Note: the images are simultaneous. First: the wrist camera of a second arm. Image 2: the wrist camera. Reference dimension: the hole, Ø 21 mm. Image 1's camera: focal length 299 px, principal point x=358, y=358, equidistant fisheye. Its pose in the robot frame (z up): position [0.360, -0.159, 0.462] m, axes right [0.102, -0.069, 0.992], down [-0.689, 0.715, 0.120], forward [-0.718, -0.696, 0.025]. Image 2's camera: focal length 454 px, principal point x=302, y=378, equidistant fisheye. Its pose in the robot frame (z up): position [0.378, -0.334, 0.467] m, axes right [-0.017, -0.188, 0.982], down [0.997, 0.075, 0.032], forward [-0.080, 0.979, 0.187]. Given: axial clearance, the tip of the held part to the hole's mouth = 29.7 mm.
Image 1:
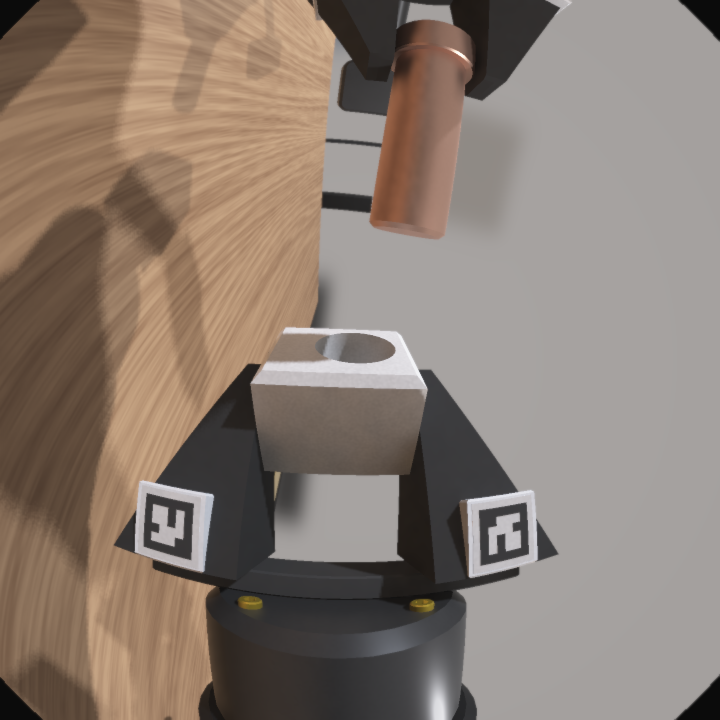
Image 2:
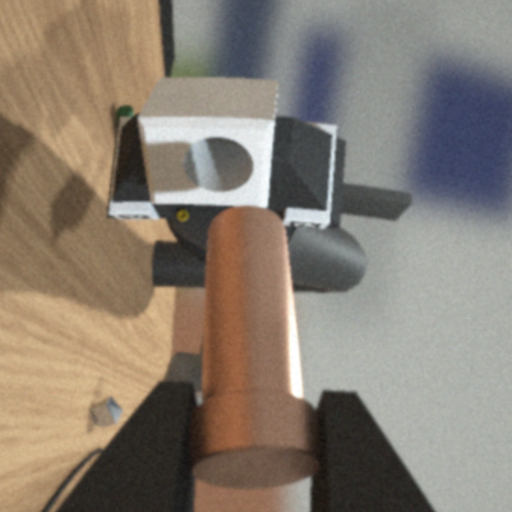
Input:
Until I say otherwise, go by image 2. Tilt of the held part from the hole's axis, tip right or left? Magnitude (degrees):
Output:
Left, 5°
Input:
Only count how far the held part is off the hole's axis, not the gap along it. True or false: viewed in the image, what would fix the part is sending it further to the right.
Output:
False
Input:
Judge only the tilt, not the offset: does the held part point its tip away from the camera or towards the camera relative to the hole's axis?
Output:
Away
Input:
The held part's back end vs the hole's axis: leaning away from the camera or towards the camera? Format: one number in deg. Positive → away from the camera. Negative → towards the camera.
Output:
-4
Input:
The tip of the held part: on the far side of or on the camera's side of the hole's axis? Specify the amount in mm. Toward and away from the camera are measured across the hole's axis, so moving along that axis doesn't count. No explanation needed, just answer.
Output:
Camera's side, 3.7 mm
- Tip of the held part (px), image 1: x=406, y=232
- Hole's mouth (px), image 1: x=355, y=346
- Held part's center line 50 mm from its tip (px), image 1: x=431, y=67
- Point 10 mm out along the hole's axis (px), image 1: x=357, y=308
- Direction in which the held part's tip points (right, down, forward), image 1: [-0.15, 0.92, 0.35]
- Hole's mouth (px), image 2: x=218, y=165
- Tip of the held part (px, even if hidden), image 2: x=246, y=231
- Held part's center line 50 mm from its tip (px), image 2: x=253, y=419
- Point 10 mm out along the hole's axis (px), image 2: x=213, y=186
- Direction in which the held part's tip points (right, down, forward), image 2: [-0.09, -0.87, 0.48]
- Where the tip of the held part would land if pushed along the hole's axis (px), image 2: x=255, y=161
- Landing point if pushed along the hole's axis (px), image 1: x=395, y=344
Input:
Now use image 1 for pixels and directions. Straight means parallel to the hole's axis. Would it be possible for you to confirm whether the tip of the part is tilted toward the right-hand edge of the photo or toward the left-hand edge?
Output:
It is tilted toward the left-hand edge.
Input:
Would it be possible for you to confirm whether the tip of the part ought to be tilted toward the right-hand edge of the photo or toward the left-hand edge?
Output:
It ought to be tilted toward the right-hand edge.
